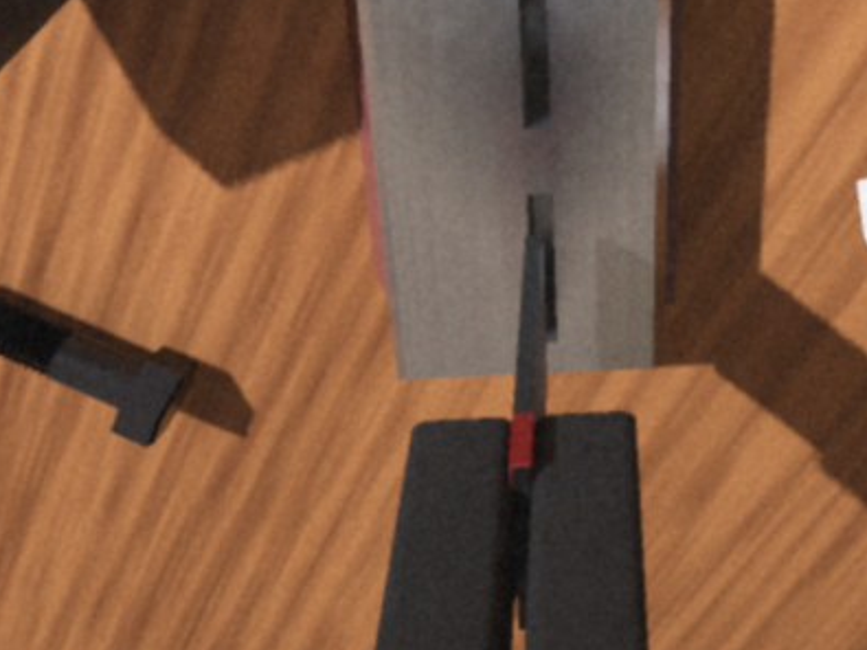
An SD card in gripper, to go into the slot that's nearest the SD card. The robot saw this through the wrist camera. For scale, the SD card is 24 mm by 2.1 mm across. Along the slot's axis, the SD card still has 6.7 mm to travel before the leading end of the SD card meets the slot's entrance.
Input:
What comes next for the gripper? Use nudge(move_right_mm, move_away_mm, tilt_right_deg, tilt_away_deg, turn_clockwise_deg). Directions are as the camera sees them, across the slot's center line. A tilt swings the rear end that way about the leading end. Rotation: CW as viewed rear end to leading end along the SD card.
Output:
nudge(0.5, 0.0, 0, 0, 0)
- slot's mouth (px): [542, 271]
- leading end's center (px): [536, 309]
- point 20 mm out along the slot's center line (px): [536, 396]
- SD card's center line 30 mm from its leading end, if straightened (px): [525, 532]
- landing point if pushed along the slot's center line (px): [538, 271]
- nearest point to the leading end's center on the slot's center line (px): [540, 309]
